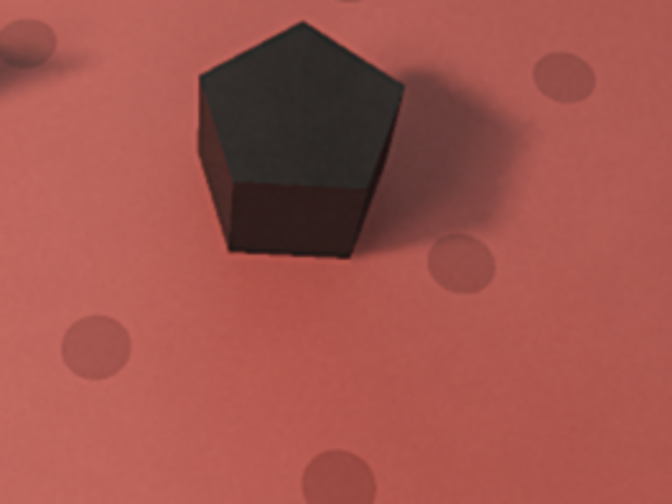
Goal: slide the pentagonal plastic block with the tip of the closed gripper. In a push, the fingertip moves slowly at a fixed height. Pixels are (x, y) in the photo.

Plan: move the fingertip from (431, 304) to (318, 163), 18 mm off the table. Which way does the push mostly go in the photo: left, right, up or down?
up

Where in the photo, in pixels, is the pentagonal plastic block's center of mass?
(295, 147)

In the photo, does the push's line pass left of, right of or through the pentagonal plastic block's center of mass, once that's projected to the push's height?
Through it

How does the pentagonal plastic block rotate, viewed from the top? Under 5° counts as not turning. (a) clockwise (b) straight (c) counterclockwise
b
